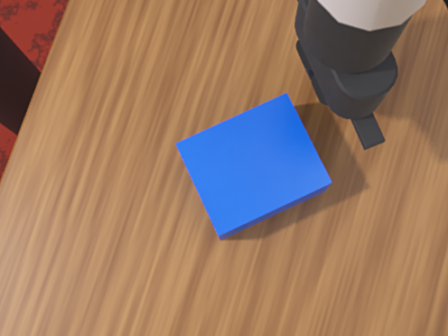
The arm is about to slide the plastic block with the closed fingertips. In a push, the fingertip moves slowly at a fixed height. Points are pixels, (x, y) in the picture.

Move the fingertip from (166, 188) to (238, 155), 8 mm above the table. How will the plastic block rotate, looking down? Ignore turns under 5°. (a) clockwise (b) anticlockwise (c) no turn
a
